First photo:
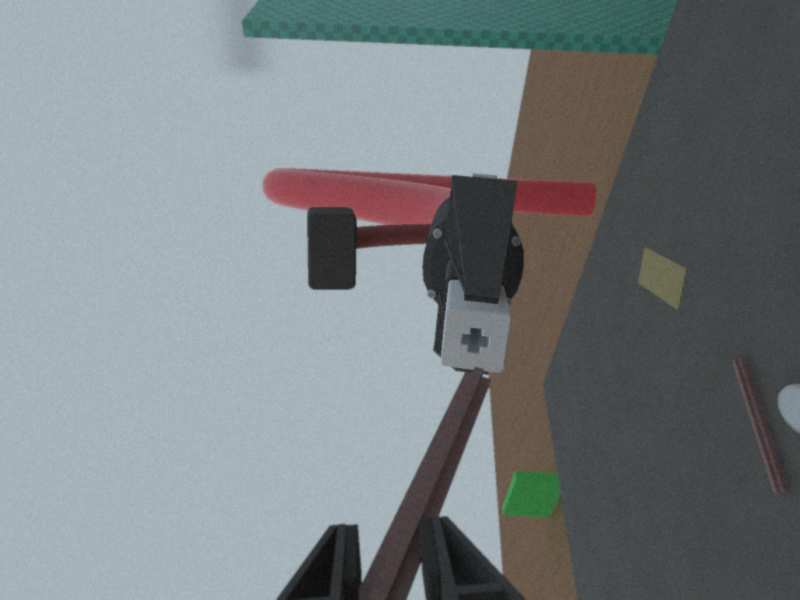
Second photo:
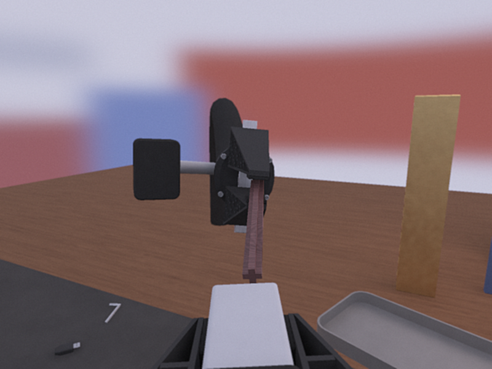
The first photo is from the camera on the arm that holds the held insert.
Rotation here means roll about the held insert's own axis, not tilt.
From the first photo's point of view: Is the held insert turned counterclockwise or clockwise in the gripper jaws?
clockwise
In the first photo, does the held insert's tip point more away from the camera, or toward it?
away
